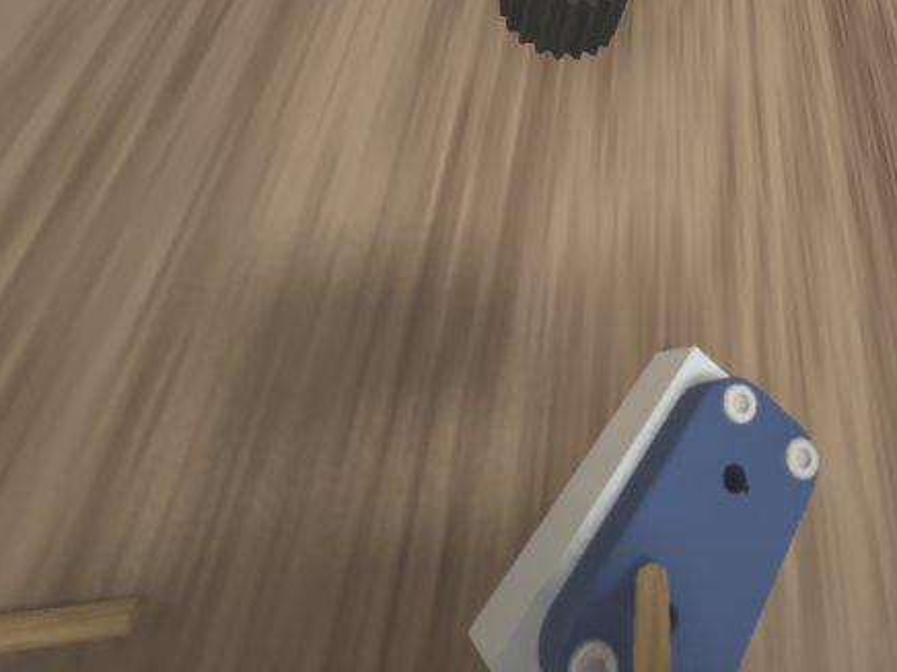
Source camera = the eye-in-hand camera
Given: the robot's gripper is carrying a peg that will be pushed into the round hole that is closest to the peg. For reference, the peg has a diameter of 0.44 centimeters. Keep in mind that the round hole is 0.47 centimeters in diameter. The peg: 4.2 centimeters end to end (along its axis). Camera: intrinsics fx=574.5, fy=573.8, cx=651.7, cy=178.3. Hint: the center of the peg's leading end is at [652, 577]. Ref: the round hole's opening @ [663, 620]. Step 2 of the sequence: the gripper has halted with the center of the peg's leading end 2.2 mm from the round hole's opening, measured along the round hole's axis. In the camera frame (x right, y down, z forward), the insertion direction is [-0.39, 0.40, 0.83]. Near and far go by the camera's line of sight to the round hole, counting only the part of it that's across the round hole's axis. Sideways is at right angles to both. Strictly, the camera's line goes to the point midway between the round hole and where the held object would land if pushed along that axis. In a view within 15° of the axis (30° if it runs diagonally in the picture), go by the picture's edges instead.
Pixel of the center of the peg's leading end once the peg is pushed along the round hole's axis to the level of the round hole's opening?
[646, 574]
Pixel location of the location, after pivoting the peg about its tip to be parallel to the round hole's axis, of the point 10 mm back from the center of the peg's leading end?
[682, 591]
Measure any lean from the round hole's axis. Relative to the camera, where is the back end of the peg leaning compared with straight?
Toward the camera
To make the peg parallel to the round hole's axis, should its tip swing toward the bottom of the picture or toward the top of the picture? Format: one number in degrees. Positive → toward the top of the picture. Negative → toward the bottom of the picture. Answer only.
-33
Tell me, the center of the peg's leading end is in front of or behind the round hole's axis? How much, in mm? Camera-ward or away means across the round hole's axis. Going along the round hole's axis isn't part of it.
In front, 4.9 mm
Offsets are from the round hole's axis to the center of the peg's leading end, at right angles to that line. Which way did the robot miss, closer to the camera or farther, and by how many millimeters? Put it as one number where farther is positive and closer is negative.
-4.9 mm
